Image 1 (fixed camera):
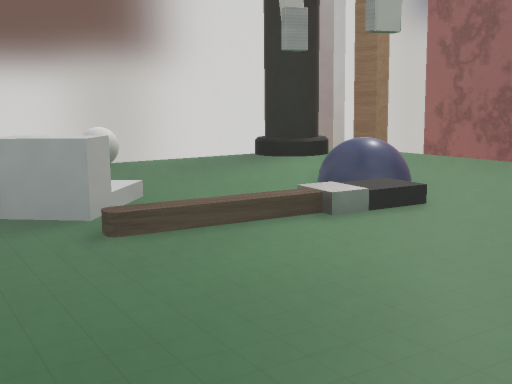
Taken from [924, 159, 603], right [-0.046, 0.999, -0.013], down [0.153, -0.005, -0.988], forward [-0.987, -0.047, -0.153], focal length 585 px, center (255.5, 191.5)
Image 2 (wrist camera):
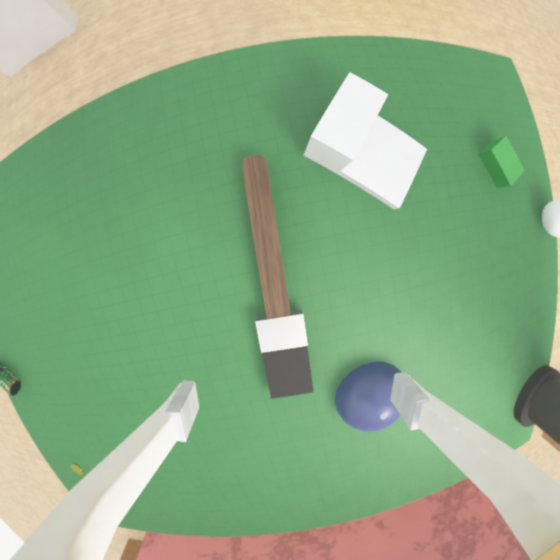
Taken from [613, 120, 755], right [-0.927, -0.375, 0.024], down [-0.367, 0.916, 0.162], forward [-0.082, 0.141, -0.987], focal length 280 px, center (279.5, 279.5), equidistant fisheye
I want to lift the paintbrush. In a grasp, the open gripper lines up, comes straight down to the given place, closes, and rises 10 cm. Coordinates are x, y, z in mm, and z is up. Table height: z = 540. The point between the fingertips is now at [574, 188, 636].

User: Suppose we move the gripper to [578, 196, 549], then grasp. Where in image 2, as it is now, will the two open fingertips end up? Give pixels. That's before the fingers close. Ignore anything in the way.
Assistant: [216, 342] and [341, 340]

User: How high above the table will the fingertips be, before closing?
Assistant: 9 mm

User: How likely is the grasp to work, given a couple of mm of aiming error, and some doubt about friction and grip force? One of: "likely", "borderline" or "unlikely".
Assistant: likely

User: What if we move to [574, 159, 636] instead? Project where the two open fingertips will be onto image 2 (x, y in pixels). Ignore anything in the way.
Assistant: [213, 348] and [417, 339]

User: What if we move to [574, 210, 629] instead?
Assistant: [191, 416] and [368, 412]
